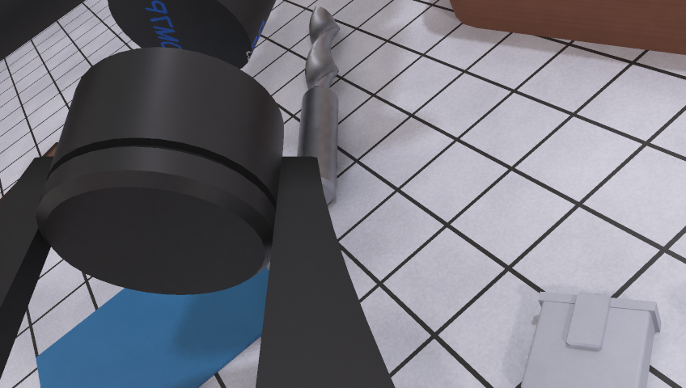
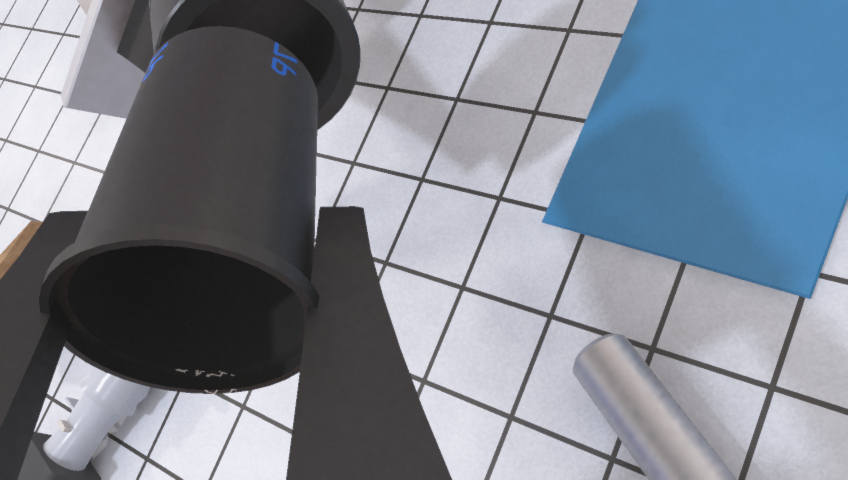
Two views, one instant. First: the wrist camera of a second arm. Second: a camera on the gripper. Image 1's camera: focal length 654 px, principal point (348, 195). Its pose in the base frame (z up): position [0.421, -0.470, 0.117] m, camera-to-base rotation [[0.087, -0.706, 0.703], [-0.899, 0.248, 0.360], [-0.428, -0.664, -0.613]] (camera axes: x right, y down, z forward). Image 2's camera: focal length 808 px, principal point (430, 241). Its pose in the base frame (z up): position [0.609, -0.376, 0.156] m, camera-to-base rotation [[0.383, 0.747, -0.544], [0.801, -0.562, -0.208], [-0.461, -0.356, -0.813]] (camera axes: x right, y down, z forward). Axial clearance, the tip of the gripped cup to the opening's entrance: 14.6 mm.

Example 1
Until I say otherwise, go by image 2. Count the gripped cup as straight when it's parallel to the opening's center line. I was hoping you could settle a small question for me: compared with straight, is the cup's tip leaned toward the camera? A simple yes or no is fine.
Yes
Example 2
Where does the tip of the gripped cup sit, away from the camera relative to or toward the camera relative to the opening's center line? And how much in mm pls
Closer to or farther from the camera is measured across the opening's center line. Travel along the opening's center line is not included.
Toward, 4.7 mm
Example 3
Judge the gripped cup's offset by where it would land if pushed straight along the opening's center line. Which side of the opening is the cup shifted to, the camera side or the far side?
The camera side, 4.7 mm.
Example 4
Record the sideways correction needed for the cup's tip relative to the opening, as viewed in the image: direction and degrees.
Left, 15.7°
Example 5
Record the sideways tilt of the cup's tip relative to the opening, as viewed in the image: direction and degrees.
Right, 15.7°
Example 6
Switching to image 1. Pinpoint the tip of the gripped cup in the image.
(180, 29)
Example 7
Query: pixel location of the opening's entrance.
(182, 122)
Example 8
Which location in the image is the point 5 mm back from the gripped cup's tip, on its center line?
(190, 6)
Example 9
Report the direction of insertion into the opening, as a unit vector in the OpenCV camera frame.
[0.00, 0.82, -0.57]
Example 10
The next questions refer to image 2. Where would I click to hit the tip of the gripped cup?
(233, 96)
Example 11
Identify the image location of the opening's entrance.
(261, 66)
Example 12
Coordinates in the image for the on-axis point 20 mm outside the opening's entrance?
(280, 135)
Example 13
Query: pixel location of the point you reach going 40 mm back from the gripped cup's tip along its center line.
(187, 322)
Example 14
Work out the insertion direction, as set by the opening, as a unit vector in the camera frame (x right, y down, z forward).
[-0.28, -0.66, 0.69]
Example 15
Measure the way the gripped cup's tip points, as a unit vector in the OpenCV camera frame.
[-0.02, -0.77, 0.64]
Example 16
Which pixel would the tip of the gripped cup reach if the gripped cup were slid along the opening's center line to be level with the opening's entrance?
(223, 48)
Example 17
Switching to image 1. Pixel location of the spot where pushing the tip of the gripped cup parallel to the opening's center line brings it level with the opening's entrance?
(167, 92)
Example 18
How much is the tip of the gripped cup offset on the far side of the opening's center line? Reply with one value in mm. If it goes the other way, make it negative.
-6.3
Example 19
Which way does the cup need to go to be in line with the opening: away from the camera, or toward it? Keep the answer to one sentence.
It needs to go away from the camera.
